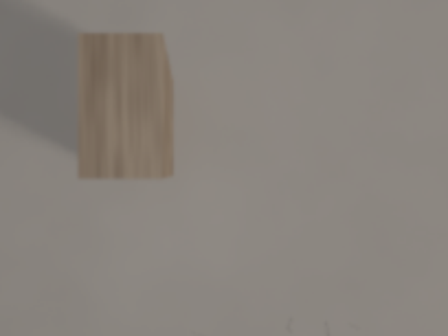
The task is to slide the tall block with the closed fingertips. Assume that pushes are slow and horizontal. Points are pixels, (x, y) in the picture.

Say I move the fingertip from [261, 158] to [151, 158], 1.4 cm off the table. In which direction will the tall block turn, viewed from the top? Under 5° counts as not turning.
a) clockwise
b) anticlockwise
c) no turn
a
